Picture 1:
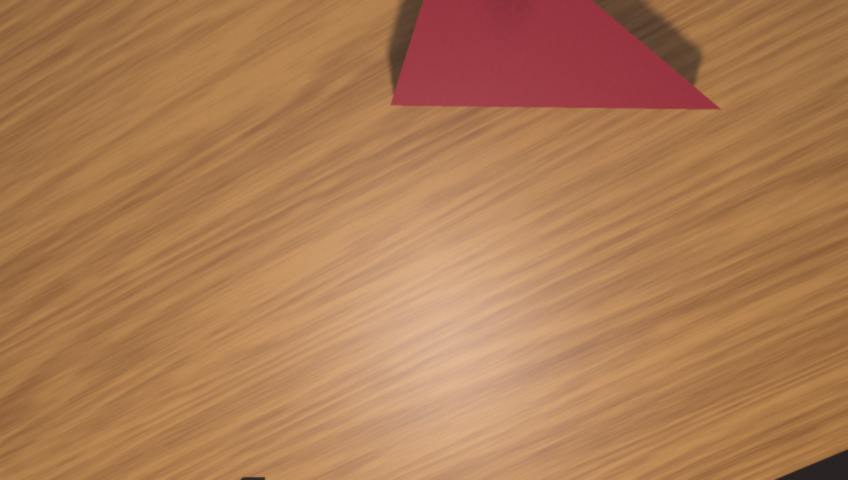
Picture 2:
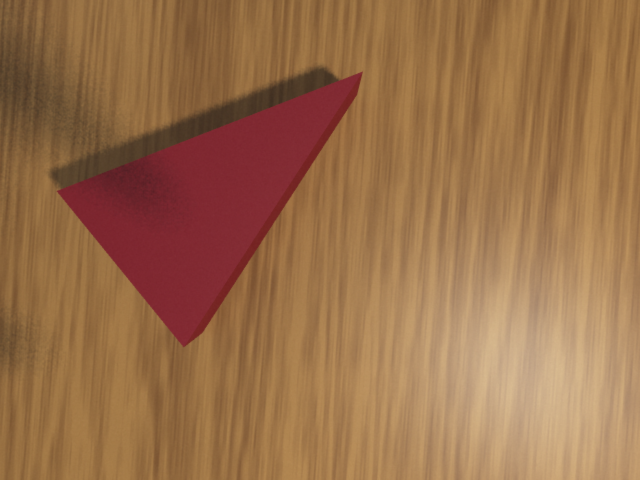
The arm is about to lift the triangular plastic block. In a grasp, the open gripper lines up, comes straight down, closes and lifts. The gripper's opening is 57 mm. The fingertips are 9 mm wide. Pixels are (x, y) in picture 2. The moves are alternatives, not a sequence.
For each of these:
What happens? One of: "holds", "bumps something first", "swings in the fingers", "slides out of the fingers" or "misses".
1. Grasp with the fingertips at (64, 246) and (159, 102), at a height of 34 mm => misses
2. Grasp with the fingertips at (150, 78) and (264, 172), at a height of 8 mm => bumps something first
